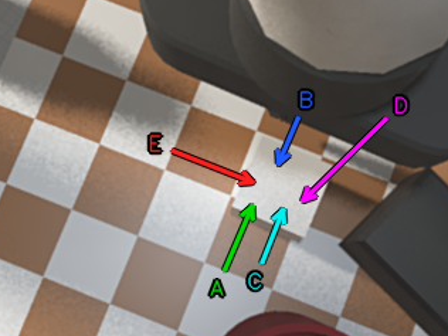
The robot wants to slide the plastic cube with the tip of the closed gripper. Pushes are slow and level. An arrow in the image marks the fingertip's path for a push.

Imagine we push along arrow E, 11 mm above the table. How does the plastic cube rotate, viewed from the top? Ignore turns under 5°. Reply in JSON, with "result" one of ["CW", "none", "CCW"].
{"result": "none"}
